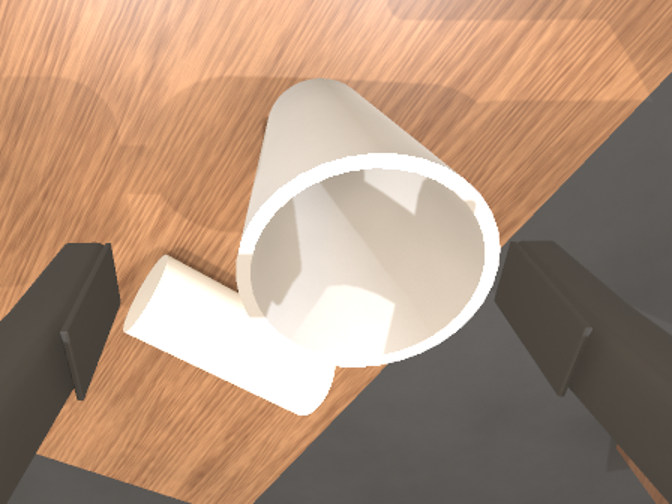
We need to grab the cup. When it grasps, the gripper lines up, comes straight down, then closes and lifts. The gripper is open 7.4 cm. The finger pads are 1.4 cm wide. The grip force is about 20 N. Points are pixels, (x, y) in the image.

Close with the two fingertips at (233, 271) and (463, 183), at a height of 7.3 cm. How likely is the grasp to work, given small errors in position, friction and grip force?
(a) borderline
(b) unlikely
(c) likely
c
